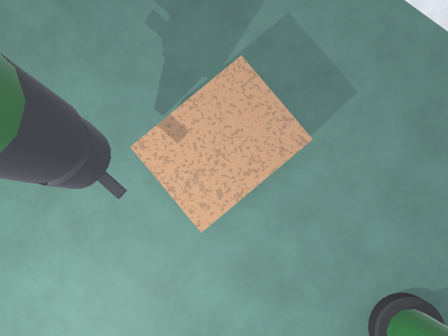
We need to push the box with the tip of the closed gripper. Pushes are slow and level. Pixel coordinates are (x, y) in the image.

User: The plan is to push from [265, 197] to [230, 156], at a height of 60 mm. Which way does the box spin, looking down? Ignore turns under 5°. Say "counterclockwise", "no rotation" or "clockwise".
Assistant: no rotation
